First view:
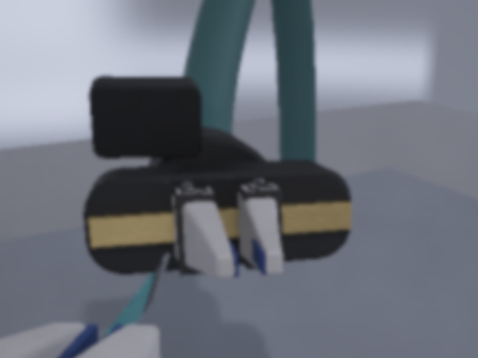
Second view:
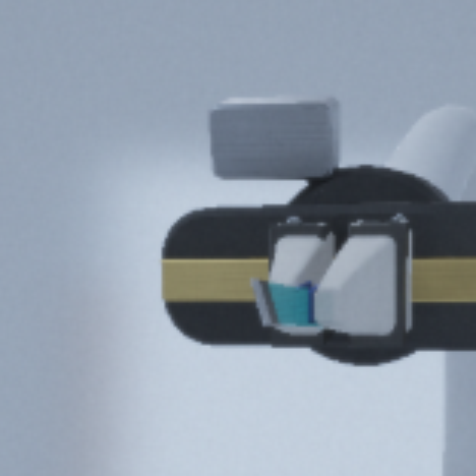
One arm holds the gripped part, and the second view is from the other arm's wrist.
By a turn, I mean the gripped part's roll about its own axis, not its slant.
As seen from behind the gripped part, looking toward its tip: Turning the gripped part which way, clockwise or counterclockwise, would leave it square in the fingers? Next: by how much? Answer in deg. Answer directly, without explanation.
18 degrees counterclockwise

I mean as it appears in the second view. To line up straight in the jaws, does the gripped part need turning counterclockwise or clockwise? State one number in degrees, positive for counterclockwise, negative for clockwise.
-18

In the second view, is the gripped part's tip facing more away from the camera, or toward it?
toward

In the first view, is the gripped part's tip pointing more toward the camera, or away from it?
away
